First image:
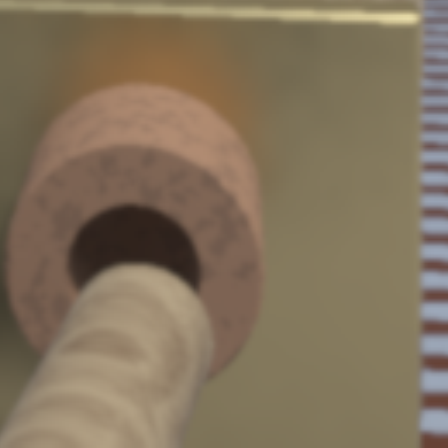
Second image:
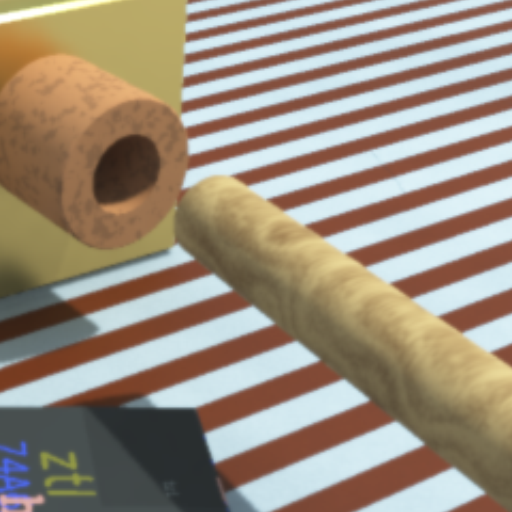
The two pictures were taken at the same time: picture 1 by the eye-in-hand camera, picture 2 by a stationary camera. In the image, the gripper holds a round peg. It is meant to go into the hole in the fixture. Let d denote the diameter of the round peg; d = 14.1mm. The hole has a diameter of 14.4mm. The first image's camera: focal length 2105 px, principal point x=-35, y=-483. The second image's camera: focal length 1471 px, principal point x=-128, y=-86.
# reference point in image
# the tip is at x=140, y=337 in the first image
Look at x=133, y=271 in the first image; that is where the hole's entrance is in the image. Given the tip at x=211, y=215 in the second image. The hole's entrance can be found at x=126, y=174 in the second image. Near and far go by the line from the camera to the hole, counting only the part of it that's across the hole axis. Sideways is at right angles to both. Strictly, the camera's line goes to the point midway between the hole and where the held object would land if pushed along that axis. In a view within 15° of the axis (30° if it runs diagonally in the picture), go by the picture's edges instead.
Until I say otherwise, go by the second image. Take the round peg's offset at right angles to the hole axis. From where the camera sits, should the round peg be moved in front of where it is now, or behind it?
in front

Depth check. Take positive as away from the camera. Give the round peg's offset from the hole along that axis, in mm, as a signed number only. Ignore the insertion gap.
+1.0

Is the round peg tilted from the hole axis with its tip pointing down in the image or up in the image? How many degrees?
up, 4°

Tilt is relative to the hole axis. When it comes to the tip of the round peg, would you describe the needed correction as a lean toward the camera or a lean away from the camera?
Toward

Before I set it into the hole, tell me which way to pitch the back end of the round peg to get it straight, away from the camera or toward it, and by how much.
Away from the camera by 6°
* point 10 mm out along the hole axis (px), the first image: x=128, y=305
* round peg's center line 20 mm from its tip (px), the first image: x=101, y=421
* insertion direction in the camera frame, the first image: [0.12, 0.01, 0.99]
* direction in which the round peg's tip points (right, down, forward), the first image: [0.25, 0.01, 0.97]
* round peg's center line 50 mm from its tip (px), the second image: x=433, y=380
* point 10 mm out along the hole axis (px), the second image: x=164, y=197
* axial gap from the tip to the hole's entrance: 19.6 mm
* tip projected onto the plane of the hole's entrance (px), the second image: x=134, y=169
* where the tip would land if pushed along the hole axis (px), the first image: x=148, y=267

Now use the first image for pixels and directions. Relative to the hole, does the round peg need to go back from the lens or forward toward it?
Back from the lens, 0.6 mm.

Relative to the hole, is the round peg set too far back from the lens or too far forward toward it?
Too far forward toward the lens, 0.6 mm.

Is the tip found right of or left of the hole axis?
right

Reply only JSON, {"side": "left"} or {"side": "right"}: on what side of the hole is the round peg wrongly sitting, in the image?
{"side": "right"}
